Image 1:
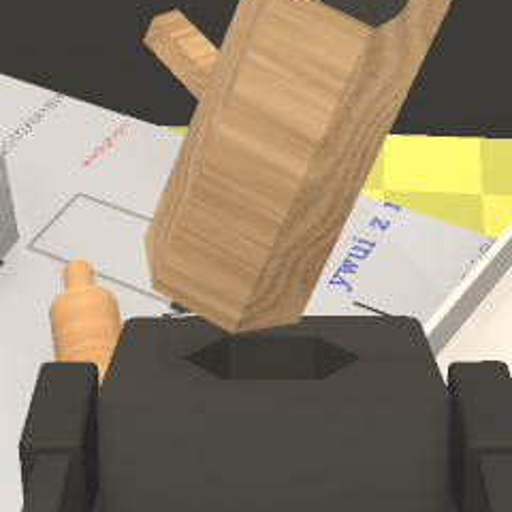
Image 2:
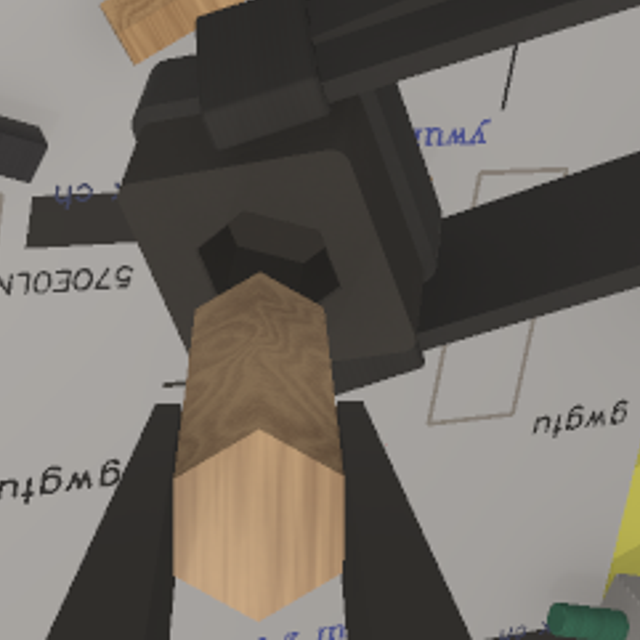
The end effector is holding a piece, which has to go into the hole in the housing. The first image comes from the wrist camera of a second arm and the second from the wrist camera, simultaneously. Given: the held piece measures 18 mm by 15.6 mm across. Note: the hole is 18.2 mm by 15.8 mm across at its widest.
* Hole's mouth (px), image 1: (271,354)
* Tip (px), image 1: (220,280)
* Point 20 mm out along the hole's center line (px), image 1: (269,159)
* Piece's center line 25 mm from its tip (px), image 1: (313,67)
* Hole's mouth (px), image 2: (268,269)
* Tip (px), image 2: (259,345)
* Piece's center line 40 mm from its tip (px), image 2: (259,481)
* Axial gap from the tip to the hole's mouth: 7.4 mm
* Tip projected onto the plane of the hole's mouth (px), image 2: (269,302)
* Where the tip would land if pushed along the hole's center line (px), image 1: (221,350)
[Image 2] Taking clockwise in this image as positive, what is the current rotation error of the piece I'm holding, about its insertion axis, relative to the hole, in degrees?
+17°
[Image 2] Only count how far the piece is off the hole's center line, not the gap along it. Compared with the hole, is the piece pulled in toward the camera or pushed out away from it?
Pushed out
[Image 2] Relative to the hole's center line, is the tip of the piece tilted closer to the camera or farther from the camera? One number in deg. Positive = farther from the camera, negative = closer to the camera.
28
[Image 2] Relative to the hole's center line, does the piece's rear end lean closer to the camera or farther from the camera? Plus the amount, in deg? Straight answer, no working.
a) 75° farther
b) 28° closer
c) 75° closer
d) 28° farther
b
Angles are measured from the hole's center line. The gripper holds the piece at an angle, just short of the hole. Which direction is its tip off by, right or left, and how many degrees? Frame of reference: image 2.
Left, 4 degrees
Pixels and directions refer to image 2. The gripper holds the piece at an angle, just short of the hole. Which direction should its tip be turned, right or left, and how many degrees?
Right, 4 degrees
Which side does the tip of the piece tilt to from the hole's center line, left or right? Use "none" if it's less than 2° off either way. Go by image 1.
Left
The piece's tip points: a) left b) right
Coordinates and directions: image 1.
a
